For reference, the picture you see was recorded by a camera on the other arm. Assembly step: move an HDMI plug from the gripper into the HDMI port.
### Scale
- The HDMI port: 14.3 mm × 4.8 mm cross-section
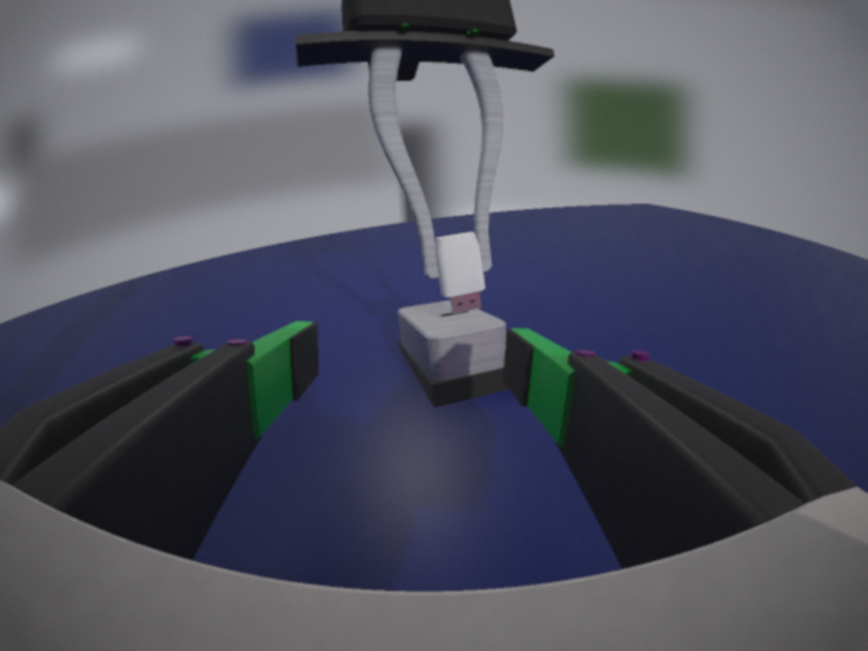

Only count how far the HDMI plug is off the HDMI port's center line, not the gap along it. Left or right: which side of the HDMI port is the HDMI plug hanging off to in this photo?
right
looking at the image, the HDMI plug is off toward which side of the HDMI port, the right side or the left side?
the right side
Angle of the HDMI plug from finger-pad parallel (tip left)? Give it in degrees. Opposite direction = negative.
-4
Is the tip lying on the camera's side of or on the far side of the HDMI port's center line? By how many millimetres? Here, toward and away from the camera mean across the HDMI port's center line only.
Unclear from this view: probably between 22.0 mm to the camera's side and 9.0 mm to the camera's side. A closer look or another angle would help.
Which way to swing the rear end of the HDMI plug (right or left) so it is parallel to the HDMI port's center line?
Right
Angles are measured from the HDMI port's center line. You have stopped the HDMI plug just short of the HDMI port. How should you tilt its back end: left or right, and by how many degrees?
Right, 4°
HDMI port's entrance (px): [453, 313]
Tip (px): [466, 310]
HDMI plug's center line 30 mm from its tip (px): [456, 248]
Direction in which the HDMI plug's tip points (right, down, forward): [0.16, 0.94, 0.29]
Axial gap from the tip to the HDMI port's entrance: 4.7 mm
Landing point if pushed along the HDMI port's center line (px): [466, 319]
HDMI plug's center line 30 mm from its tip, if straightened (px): [461, 247]
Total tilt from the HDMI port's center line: 4°
